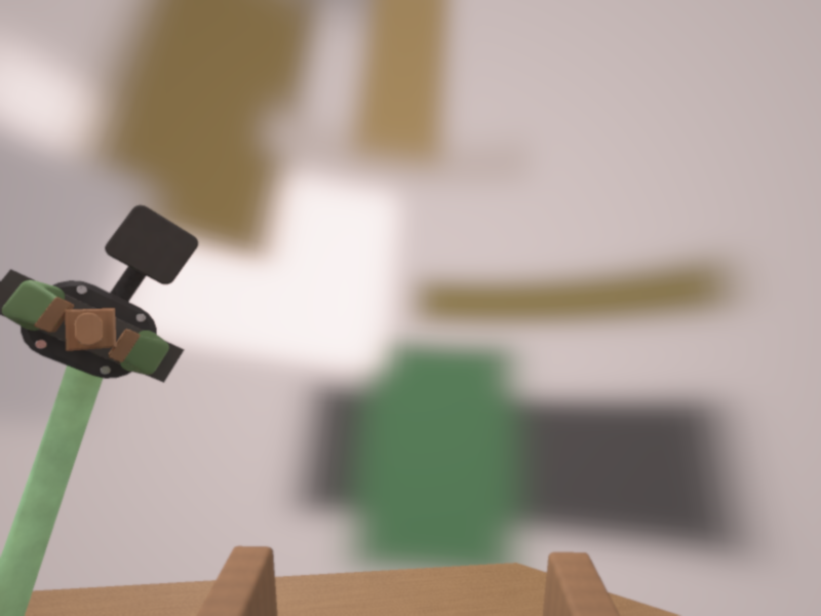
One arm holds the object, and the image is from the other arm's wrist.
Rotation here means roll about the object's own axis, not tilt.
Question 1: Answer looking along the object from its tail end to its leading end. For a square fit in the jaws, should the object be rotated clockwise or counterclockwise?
counterclockwise
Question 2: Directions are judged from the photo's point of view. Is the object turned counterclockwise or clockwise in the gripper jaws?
counterclockwise
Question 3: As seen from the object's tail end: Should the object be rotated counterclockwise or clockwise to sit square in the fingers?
counterclockwise
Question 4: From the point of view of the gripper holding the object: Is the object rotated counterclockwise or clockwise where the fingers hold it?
clockwise
